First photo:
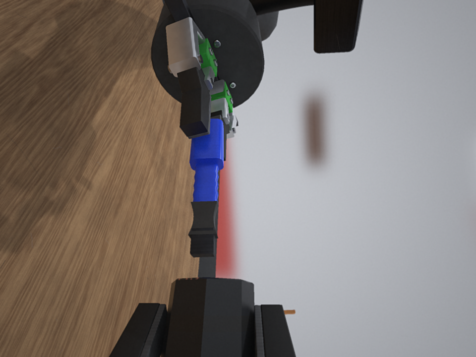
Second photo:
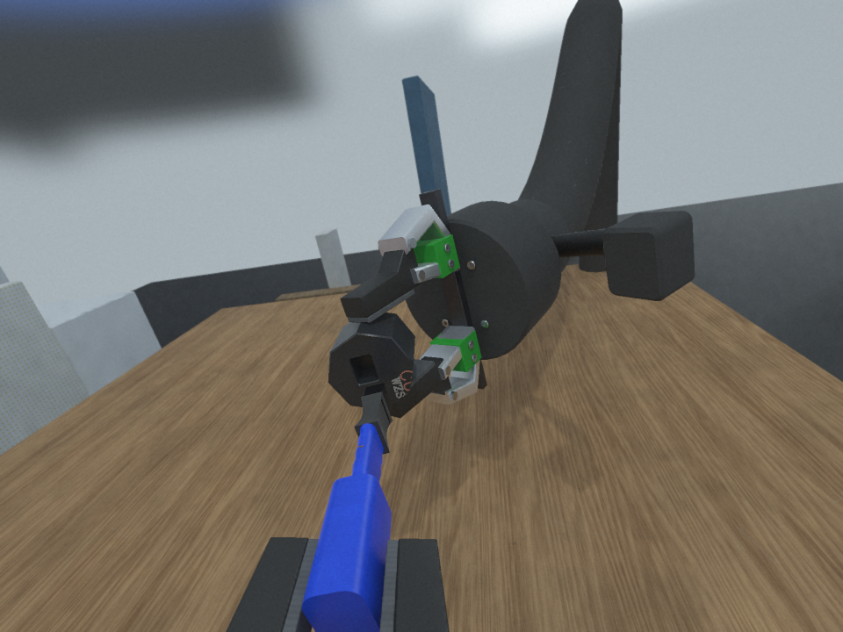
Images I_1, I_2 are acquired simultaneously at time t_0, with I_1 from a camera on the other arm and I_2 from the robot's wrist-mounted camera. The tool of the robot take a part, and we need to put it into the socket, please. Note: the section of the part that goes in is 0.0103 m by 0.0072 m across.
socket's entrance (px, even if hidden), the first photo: [217, 282]
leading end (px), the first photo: [202, 255]
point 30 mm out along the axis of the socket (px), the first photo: [220, 218]
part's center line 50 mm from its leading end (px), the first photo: [206, 163]
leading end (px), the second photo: [379, 395]
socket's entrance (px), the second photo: [364, 370]
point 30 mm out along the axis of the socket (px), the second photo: [351, 413]
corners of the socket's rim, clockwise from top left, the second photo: [349, 359], [369, 354], [378, 380], [358, 385]
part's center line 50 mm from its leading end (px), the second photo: [362, 504]
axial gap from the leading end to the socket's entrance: 10.6 mm
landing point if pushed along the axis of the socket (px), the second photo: [381, 381]
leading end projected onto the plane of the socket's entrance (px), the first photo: [200, 281]
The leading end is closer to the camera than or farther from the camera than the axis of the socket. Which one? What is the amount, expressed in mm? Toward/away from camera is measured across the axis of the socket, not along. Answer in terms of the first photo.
closer, 4.4 mm
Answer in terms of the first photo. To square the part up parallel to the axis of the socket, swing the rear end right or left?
right
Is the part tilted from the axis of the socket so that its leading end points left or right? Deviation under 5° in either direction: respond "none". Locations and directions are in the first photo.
none
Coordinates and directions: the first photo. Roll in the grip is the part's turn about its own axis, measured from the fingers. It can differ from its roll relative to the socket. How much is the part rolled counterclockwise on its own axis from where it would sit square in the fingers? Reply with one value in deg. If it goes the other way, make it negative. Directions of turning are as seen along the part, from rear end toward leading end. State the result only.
17
